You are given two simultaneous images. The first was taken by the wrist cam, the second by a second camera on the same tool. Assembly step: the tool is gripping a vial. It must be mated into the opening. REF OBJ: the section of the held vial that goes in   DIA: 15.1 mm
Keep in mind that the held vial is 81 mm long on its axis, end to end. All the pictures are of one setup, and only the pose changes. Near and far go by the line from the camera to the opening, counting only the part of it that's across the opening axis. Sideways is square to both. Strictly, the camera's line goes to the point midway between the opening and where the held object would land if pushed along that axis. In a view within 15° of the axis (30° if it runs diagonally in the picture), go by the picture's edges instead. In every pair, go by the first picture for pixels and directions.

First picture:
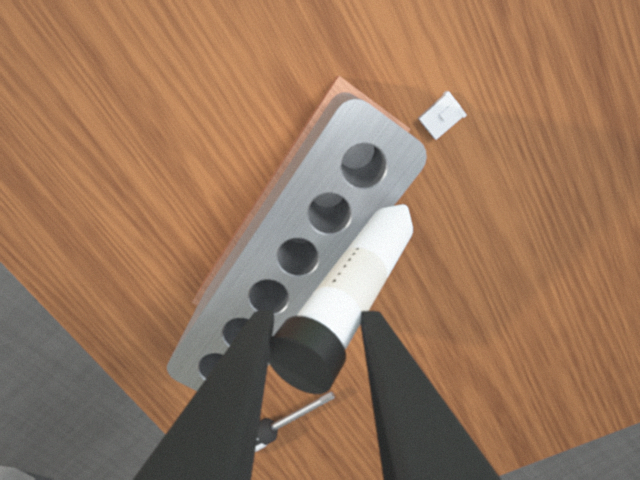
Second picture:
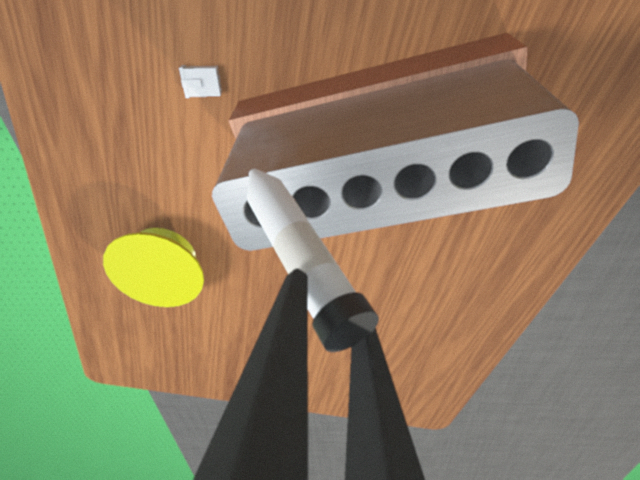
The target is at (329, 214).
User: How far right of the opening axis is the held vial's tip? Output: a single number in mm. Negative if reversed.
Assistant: 26.9
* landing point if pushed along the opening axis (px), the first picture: (401, 206)

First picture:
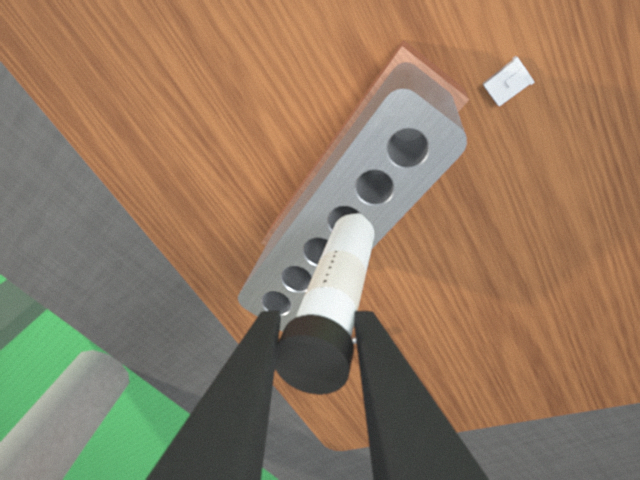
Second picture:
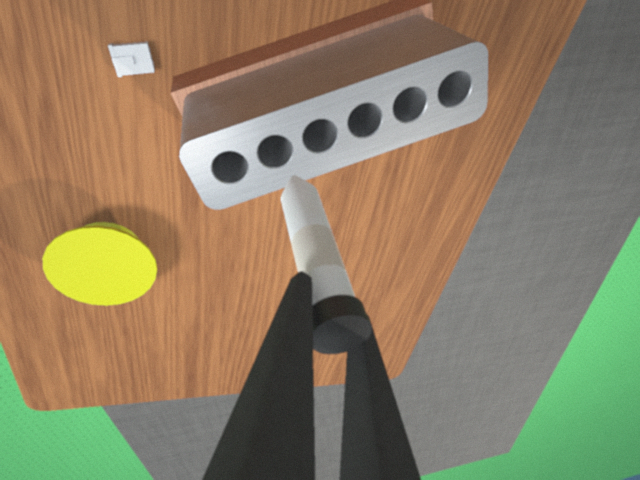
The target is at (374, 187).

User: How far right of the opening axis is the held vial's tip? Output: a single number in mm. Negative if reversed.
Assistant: -3.8
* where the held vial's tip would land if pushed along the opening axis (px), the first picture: (364, 191)
